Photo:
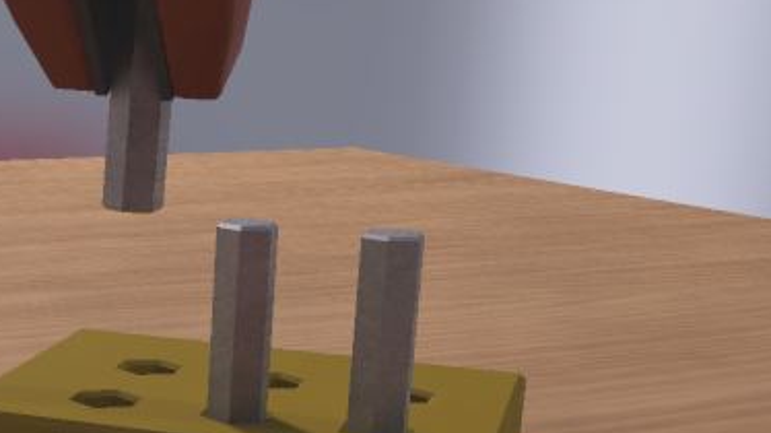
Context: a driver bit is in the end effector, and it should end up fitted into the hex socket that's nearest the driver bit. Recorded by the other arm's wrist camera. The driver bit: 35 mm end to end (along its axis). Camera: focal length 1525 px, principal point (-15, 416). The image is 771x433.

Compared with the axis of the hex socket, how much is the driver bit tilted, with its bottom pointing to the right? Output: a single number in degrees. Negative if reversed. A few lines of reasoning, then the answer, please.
Bottom at (132, 209)
20 mm back along its center line: (144, 52)
If it were straight, that would be at (138, 52)
The difference has a component of 6.4 px to the right
At about 7.92 px/mm, that's 6.4 / 7.92 = 0.8 mm
Its tail end leans asin(0.8 / 20) = 2° that way, so its bottom points to the left
So: -2
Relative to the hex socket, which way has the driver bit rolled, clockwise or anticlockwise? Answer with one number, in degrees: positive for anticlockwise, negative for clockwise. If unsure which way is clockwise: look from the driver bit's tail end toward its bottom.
-3
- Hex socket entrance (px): (105, 398)
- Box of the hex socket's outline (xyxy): [75, 391, 136, 406]
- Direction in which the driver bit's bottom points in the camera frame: [-0.05, 0.96, 0.27]
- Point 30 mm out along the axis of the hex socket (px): (113, 175)
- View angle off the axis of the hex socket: 75°
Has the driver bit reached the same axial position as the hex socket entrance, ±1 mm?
No
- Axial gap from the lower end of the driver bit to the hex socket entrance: 25.6 mm
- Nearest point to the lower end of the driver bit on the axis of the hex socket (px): (112, 209)
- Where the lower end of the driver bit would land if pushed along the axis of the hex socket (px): (125, 398)
